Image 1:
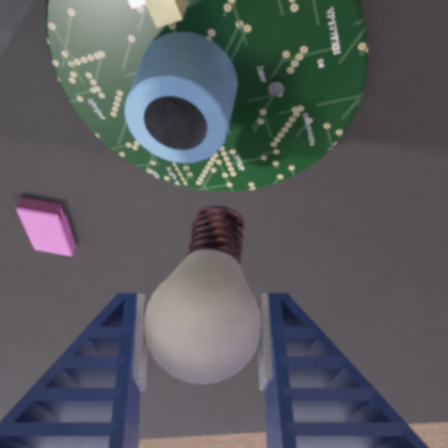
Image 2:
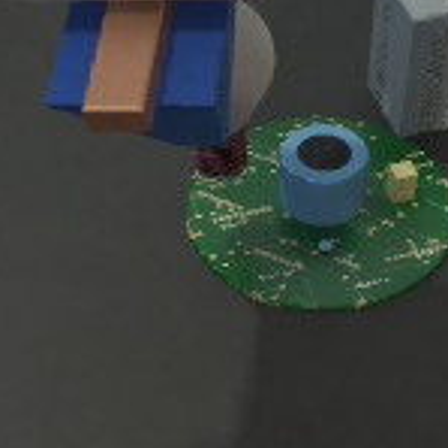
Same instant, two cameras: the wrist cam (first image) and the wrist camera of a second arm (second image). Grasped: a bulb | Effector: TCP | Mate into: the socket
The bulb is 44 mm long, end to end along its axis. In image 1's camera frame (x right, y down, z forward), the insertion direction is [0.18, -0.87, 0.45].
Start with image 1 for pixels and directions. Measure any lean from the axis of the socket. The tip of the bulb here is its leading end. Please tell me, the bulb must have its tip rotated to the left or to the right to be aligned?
To the right.

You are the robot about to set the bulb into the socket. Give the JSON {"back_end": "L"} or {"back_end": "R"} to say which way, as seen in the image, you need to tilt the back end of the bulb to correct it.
{"back_end": "L"}

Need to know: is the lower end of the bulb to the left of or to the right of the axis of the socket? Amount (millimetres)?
Right, 16 mm

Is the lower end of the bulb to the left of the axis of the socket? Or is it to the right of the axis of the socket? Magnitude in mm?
Right, 16 mm

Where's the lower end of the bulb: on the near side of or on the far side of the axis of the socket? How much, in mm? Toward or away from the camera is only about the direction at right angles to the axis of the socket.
Far side, 23 mm
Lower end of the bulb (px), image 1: x=219, y=222
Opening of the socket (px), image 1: x=175, y=124
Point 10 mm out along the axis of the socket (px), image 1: x=165, y=157
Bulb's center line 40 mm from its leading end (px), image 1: x=196, y=362
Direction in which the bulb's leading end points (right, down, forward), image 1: [0.15, -0.88, 0.45]
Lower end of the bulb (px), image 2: x=220, y=161
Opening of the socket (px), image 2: x=324, y=152
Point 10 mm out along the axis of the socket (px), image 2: x=326, y=121
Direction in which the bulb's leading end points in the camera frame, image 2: [0.00, 0.56, 0.83]
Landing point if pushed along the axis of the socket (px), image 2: x=221, y=175
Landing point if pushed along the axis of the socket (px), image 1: x=222, y=208

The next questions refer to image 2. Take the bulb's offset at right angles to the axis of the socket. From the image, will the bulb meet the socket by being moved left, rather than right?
No

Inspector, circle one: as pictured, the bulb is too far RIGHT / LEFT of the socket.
Left
